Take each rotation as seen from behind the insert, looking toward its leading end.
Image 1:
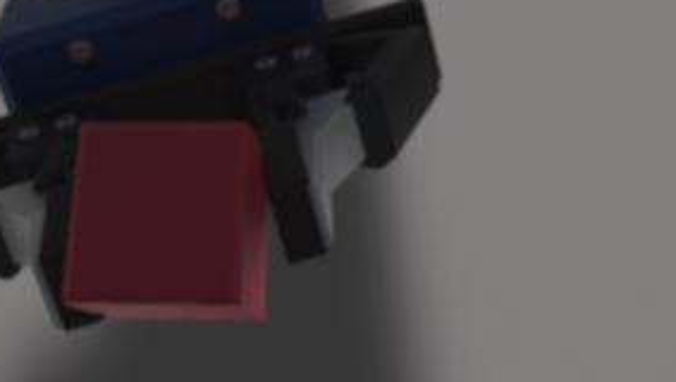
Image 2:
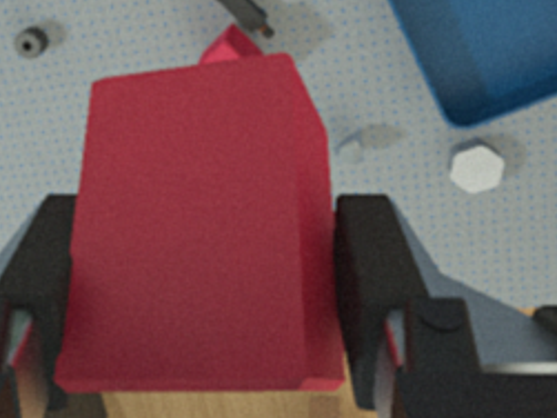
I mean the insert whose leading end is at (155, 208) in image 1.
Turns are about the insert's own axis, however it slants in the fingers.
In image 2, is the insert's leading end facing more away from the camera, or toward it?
Away
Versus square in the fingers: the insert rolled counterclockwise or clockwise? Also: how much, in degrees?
16 deg counterclockwise
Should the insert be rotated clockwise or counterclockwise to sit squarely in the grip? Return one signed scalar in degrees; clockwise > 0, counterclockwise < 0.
16
